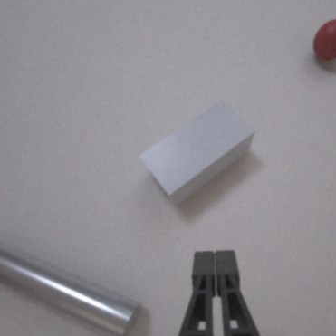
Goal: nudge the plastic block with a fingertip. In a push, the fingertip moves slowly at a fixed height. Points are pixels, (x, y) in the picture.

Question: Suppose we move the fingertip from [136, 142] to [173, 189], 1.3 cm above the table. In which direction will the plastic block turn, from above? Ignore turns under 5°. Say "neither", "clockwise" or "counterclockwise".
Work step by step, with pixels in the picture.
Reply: In the picture, it goes mostly down.
The center of mass is at [199, 152].
The push's line passes left of the center of mass.
Pushing down, left of the center of mass, turns it counterclockwise.
Answer: counterclockwise
